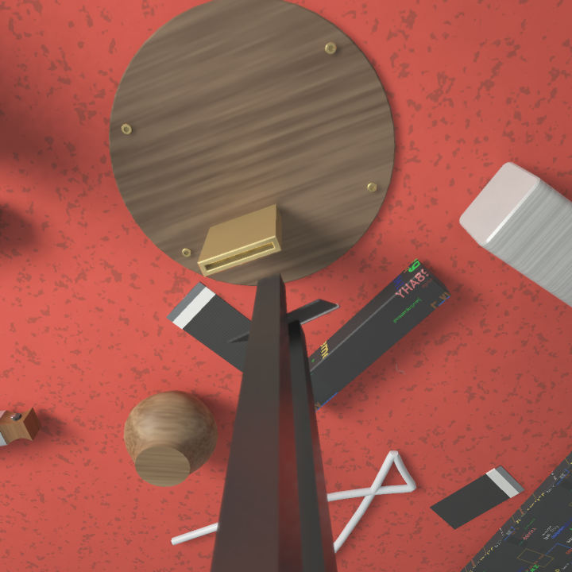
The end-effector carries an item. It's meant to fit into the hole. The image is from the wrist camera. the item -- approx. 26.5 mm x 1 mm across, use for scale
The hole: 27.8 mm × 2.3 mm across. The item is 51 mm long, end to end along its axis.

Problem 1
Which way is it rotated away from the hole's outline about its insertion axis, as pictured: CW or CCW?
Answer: CCW
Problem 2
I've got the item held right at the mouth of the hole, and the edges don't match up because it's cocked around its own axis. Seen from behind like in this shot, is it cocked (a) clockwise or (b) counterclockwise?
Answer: b
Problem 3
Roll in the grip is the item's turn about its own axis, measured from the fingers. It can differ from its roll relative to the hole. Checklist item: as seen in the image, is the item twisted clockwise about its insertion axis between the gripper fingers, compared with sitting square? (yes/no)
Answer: No
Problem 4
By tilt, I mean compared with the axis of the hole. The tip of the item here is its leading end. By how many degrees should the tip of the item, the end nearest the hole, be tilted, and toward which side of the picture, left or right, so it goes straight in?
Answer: 14° to the left
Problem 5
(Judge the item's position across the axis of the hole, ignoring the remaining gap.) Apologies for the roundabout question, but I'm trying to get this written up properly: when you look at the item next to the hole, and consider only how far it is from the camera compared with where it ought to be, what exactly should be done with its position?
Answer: Move it closer to the camera
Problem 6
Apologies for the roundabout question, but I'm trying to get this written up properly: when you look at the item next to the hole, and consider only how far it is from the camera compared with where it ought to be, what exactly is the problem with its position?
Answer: It's too far from the camera
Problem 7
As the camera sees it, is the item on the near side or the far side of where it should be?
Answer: the far side
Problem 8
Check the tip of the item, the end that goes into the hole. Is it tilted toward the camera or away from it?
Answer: Away from it
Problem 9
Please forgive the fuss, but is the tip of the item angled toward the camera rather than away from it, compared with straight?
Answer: No
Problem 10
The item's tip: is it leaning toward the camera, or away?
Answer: away
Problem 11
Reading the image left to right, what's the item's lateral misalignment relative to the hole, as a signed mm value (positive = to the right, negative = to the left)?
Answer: +25.2 mm
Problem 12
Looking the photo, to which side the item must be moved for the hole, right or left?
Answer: Left
